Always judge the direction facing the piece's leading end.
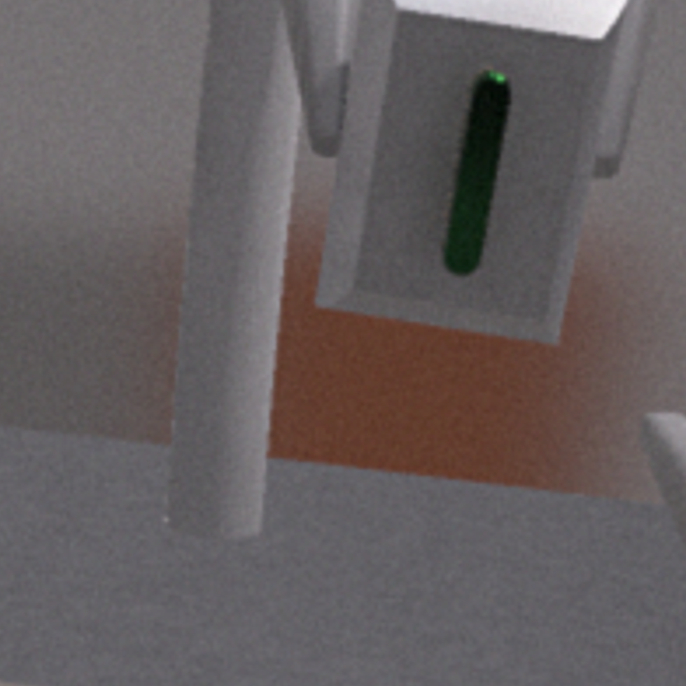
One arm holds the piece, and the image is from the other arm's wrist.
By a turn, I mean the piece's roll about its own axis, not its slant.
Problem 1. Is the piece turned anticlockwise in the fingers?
no

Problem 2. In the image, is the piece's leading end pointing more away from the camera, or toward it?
toward
